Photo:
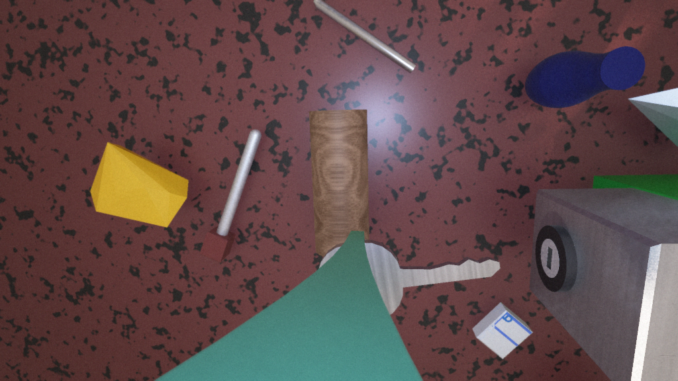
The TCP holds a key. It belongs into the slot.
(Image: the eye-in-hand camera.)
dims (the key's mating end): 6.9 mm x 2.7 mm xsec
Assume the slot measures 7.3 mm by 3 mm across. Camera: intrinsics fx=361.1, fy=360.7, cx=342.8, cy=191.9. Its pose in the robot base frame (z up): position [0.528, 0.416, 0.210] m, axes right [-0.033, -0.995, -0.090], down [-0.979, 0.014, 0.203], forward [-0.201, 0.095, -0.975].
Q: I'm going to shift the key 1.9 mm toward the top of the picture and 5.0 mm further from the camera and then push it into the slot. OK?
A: No. Tilt the key's back end 8° toward the top of the picture and 3° nearer to the camera, pivoting on its tip. Roll it 2° clockwise, as seen from its back end. Then make that move, and slide it straight in.
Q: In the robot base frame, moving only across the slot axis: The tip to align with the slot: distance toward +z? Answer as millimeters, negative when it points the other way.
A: -5.4
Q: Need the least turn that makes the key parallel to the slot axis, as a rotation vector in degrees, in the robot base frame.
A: [0, 0, -8]
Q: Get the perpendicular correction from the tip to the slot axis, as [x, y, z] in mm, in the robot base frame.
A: [-0.1, 0.0, -5.4]
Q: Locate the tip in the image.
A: x=498, y=263
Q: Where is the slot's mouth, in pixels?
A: x=549, y=258
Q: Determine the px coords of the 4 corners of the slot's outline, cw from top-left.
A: x=548, y=246, x=552, y=249, x=550, y=270, x=546, y=266
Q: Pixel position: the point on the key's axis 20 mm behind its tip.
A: x=436, y=271
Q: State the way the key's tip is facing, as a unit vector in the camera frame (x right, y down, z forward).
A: [0.98, -0.16, -0.12]
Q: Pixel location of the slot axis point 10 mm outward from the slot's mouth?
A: x=518, y=258
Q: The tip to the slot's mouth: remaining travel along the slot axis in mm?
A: 18.2 mm
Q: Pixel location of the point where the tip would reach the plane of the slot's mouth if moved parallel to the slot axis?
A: x=557, y=264
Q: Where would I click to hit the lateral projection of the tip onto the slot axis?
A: x=493, y=257
